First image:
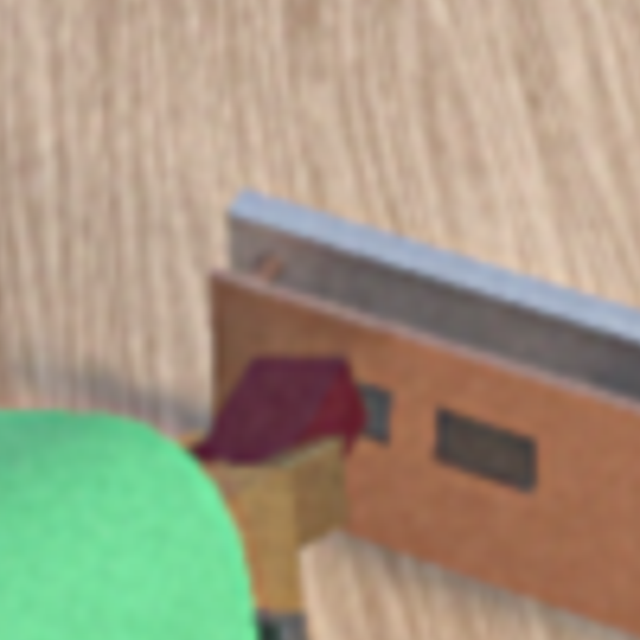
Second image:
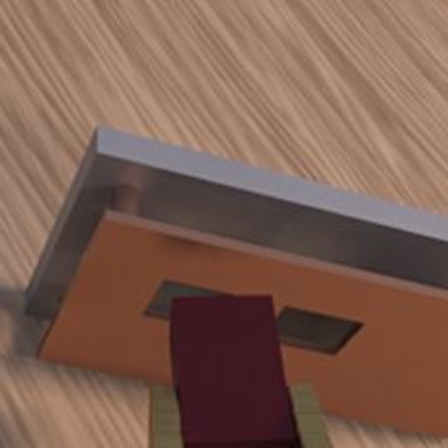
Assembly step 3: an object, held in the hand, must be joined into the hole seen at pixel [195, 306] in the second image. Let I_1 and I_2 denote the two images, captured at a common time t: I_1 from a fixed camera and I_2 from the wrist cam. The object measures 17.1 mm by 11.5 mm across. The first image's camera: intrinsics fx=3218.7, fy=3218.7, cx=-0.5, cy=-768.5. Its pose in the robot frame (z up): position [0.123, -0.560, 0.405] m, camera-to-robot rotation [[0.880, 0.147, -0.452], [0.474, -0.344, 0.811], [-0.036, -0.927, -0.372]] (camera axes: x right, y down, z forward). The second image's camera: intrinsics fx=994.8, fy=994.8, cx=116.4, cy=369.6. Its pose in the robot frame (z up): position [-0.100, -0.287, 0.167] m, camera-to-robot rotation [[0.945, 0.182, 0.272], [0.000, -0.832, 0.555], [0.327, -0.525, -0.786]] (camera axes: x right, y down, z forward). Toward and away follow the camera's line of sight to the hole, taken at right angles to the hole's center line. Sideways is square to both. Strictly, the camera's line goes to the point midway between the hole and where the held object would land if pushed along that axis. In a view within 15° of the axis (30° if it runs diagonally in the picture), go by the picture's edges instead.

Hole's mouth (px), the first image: [342, 403]
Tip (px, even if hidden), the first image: [313, 383]
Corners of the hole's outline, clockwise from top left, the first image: [293, 358], [392, 390], [391, 448], [293, 415]
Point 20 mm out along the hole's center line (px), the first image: [293, 483]
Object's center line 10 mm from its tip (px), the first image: [289, 423]
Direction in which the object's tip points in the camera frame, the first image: [0.45, -0.32, 0.83]
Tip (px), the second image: [218, 313]
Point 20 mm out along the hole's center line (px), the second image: [200, 396]
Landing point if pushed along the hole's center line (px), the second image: [215, 268]
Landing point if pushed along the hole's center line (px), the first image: [337, 344]

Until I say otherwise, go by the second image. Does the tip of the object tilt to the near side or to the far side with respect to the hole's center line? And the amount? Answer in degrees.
Far side, 1 deg

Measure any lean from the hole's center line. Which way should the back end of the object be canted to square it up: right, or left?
It should be canted left.

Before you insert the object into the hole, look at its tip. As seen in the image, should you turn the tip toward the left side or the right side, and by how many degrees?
The right side, 2 degrees

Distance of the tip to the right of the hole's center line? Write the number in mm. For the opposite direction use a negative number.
4.2

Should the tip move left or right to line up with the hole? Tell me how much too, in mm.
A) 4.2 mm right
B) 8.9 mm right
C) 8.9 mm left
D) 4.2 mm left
D

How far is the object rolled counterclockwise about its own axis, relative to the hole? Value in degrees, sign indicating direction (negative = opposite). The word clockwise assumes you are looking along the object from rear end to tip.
19

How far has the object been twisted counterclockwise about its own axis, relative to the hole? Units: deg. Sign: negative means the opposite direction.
19

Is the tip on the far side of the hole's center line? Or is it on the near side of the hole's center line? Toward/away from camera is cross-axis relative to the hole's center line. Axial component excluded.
Near side

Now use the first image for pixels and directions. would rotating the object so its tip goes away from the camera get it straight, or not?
no
